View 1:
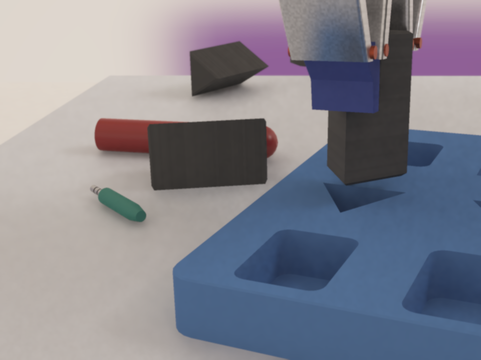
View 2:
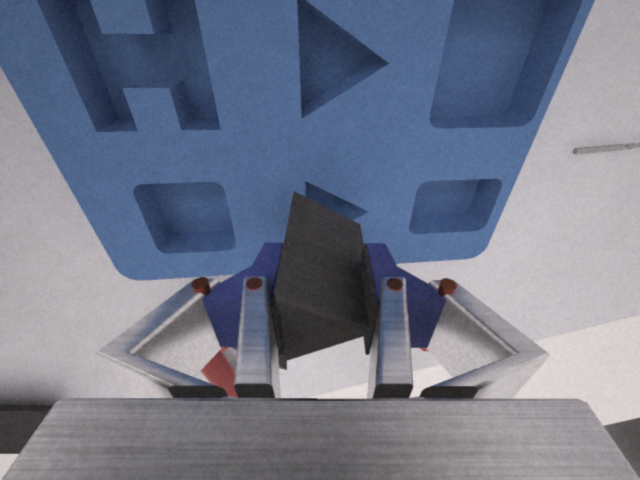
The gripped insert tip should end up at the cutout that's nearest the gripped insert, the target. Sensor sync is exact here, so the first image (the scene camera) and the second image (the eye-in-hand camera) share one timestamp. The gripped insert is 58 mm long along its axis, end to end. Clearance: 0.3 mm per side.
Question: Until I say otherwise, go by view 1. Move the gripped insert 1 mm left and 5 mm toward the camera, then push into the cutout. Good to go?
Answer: Not yet. Tilt the gripped insert's rear end 6 degrees toward the camera, pivoting on its tip. Then make that move, and push it straight in.

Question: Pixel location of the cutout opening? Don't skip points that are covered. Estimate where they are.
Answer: (356, 195)

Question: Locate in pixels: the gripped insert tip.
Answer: (359, 176)

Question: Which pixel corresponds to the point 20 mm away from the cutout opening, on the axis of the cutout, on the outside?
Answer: (357, 147)

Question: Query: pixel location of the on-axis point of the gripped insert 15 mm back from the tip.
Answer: (360, 139)

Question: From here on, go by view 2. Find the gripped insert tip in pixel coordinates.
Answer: (317, 222)

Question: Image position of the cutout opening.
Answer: (327, 213)

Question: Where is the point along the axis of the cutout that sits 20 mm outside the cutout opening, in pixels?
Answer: (332, 239)

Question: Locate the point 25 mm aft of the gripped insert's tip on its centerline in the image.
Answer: (315, 259)

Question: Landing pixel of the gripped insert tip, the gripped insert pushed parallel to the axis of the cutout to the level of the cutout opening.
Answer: (316, 215)

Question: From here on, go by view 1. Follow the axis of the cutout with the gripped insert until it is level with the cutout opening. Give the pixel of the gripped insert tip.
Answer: (358, 191)
